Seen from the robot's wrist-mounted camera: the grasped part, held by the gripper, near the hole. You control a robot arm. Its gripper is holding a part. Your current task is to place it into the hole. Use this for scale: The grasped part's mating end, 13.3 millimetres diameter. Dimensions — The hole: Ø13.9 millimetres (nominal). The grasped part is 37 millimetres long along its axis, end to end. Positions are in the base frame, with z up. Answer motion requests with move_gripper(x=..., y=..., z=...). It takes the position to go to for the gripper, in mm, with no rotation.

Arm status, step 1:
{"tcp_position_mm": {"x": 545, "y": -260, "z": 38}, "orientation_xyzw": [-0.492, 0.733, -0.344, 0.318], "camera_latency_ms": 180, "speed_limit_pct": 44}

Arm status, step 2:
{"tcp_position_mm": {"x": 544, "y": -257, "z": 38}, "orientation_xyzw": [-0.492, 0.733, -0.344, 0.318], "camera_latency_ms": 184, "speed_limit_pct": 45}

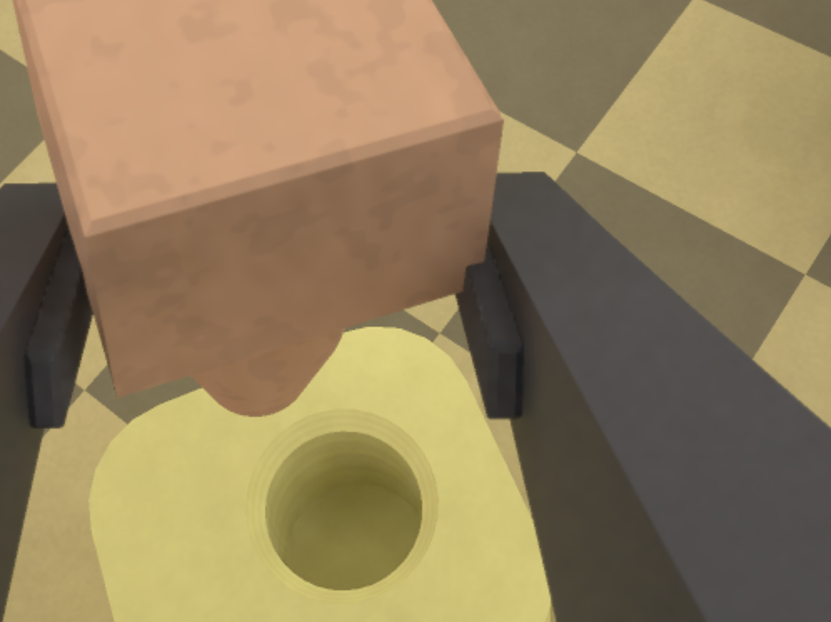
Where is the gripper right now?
{"x": 544, "y": -257, "z": 38}
